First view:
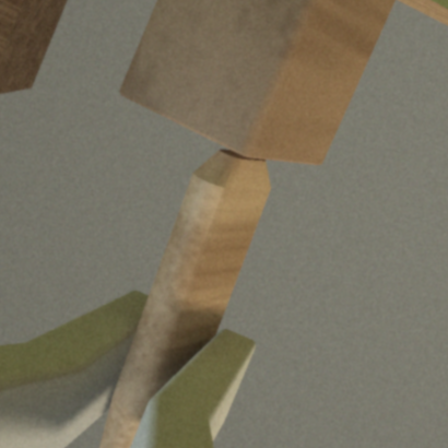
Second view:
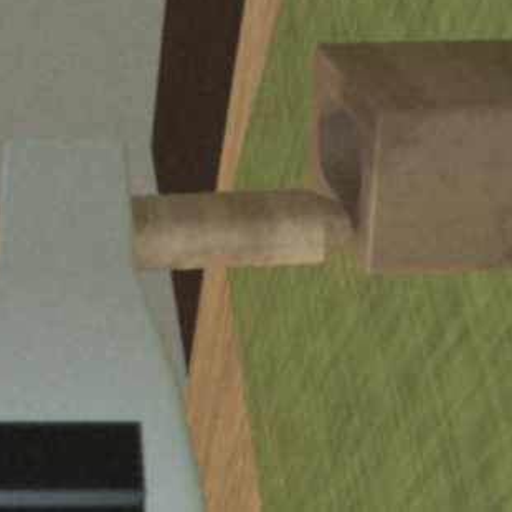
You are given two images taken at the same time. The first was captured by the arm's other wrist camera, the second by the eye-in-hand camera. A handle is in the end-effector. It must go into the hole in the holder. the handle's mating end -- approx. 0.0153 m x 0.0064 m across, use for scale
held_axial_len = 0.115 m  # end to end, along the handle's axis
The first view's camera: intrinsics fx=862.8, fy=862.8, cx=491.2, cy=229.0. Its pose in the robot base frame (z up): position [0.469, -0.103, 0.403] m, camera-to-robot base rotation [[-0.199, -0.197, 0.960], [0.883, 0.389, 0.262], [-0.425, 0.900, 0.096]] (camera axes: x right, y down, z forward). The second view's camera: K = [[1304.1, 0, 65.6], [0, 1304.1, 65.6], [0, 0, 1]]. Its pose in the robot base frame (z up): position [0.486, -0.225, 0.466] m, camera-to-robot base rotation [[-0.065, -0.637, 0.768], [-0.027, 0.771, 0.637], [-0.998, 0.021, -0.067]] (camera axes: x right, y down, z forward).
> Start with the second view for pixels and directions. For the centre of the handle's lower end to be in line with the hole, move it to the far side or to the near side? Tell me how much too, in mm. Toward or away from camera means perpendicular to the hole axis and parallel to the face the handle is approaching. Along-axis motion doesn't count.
Far side, 4 mm
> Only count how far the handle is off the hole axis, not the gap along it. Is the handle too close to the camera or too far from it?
Too close
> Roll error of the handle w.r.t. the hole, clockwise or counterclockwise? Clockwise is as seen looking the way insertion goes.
Counterclockwise
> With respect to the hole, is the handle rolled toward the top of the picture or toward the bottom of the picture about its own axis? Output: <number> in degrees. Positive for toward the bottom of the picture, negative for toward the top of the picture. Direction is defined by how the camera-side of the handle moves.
-5.8
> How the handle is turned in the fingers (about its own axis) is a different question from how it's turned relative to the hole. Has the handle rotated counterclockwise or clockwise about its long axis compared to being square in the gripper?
Counterclockwise
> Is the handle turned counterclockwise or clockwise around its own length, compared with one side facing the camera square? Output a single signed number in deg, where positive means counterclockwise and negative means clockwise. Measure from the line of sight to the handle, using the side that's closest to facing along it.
-19.1
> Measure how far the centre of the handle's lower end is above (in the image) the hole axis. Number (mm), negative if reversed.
-9
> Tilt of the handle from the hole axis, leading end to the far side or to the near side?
Near side
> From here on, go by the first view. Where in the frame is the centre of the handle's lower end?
[243, 155]
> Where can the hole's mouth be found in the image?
[229, 133]
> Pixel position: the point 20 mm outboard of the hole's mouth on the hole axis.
[178, 250]
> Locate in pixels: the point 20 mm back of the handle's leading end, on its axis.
[196, 281]
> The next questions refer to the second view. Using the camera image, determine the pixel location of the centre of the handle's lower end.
[343, 223]
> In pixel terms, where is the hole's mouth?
[338, 151]
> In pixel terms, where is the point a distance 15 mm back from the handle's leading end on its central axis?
[224, 228]
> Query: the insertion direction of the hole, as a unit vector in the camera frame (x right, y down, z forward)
[1.00, -0.02, 0.07]
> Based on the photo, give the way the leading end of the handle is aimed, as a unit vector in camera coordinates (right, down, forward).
[1.00, -0.04, 0.01]
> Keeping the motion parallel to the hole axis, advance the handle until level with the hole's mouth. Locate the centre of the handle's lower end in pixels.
[351, 222]
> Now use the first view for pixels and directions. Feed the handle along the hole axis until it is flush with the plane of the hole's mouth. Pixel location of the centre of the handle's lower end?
[245, 148]
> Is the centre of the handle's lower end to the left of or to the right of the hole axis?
Right
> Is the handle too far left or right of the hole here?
right
